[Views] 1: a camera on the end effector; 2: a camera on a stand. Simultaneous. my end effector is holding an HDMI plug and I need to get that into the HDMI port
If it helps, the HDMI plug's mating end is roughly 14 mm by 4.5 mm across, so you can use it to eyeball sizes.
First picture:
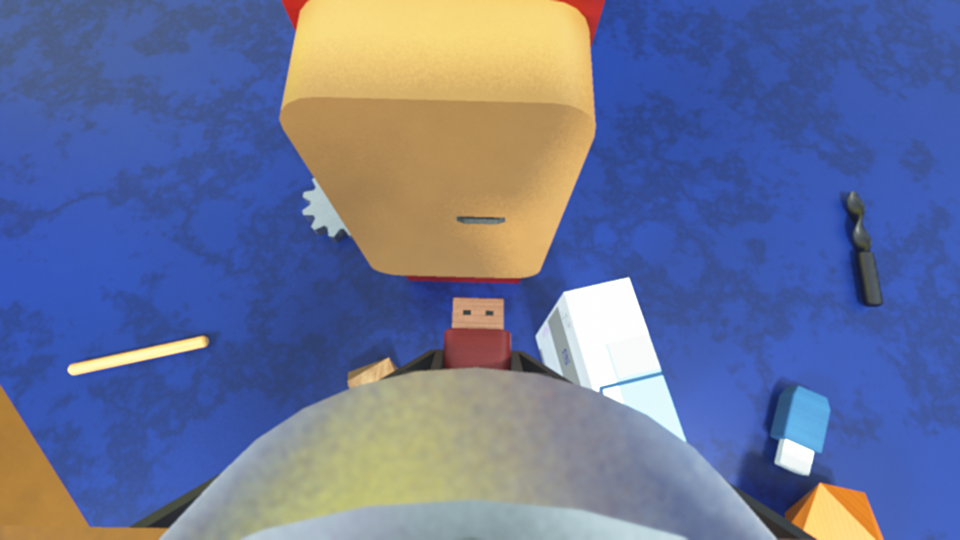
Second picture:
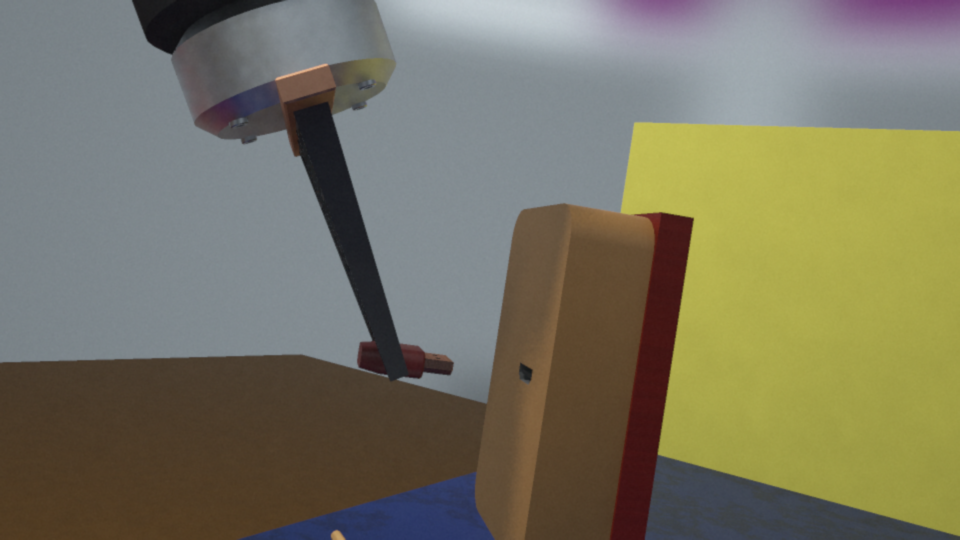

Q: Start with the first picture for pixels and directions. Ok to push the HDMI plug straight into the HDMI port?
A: Yes. It's lined up and straight, so slide it straight in.
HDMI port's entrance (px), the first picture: (480, 220)
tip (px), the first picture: (478, 300)
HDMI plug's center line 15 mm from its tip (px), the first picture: (477, 353)
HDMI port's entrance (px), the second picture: (525, 373)
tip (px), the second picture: (449, 365)
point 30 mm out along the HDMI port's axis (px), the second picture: (431, 362)
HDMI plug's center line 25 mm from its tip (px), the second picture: (368, 355)
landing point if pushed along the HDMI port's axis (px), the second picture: (524, 374)
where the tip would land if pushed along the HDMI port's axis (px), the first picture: (480, 221)
